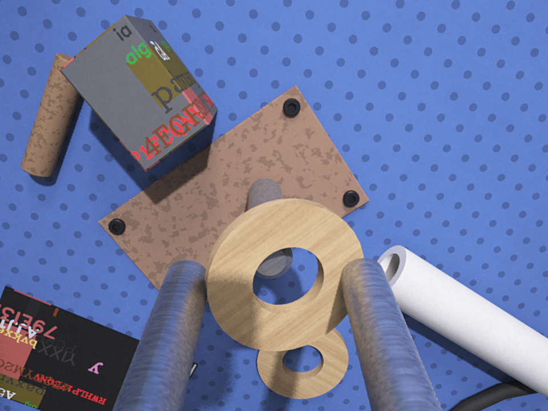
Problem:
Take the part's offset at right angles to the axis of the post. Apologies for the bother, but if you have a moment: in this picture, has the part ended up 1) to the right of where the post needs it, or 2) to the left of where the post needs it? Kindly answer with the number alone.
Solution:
1
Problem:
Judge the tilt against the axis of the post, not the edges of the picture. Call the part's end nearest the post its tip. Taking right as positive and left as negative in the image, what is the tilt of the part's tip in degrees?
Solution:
-12°
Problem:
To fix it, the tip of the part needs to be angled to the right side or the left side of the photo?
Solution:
It needs to be angled to the right side.
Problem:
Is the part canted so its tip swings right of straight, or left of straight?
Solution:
Left
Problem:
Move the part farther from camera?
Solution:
No
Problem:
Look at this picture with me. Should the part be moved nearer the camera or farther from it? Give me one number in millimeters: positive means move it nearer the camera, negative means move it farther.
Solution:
+1.1 mm
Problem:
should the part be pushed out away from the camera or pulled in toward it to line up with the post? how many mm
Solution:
pulled in toward the camera, 1.1 mm
